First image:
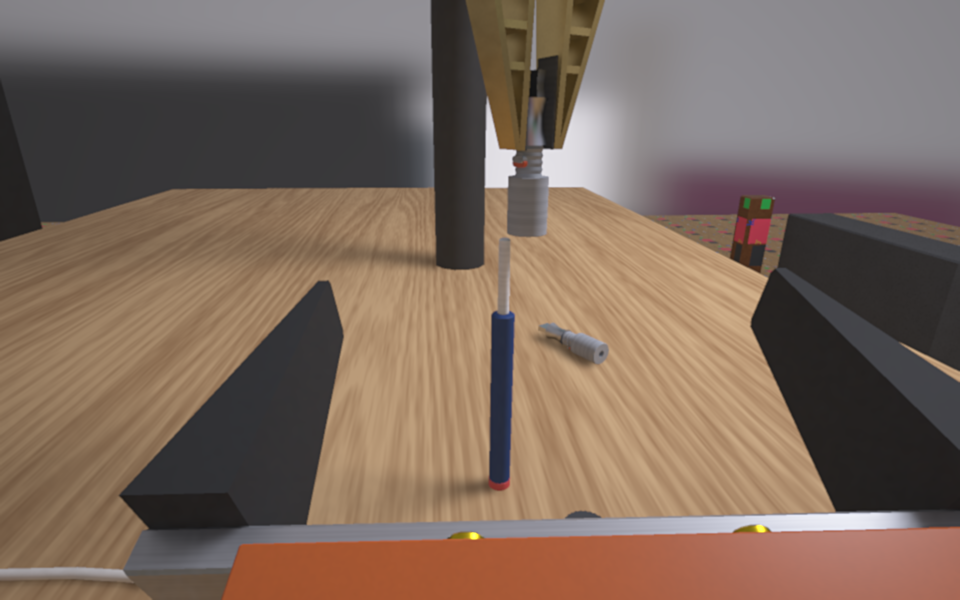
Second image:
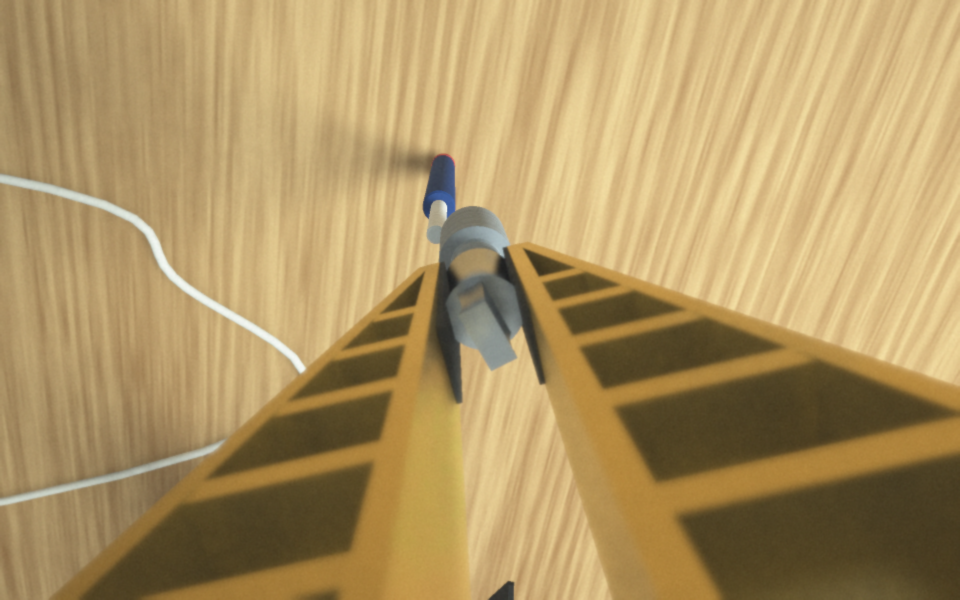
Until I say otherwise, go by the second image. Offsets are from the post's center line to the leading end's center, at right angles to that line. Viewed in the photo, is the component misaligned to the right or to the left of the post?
Right
